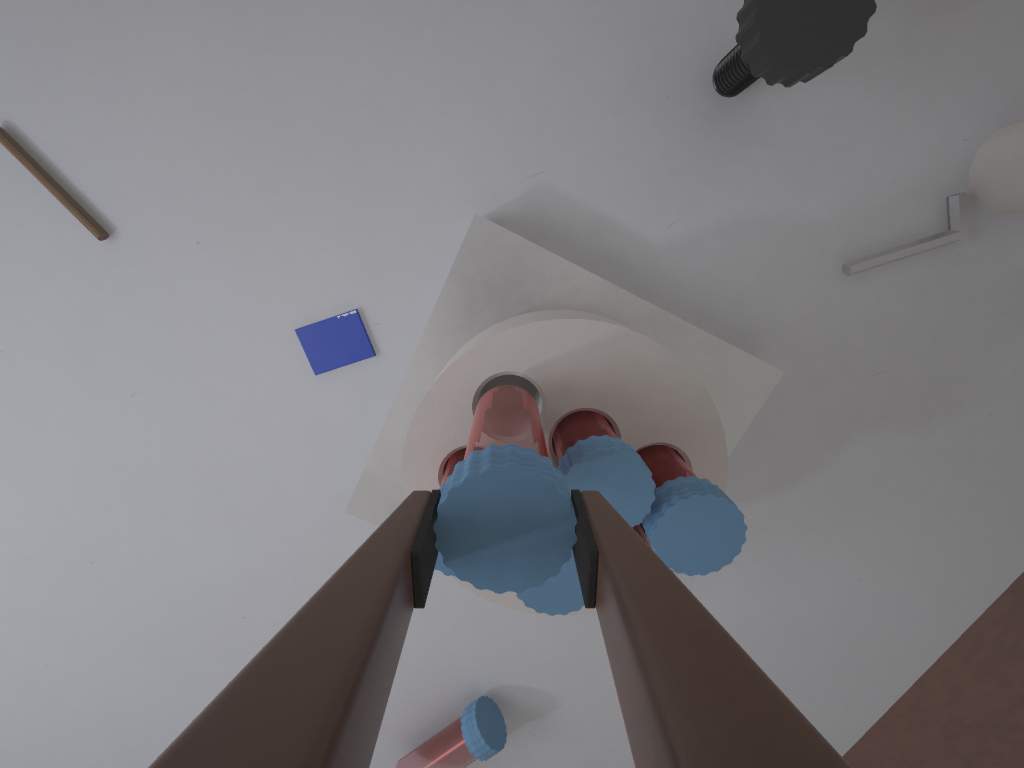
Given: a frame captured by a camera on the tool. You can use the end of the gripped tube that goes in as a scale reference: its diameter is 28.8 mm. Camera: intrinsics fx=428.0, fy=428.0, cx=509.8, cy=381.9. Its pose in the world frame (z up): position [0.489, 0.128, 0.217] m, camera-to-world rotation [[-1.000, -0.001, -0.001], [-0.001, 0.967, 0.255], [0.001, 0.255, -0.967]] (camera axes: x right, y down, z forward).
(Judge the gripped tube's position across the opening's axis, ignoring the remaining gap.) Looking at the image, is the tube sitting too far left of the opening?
Yes

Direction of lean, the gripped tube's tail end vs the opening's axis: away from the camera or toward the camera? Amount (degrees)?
0.0 deg

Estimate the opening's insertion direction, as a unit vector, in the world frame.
[0.00, 0.00, -1.00]

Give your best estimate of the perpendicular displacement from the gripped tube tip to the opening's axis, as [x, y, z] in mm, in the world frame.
[-1.0, -0.3, 0.0]

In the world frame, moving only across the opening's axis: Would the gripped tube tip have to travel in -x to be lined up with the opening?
yes

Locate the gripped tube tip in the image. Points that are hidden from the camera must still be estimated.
(507, 415)

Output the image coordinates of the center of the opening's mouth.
(509, 407)

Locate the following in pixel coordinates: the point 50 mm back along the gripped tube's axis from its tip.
(506, 463)

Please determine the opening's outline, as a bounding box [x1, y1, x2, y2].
[476, 375, 542, 438]

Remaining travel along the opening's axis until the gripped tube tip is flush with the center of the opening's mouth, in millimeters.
9.9 mm

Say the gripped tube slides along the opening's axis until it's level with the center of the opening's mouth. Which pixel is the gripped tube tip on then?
(507, 408)

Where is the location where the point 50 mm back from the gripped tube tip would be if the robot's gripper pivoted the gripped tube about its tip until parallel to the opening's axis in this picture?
(506, 463)
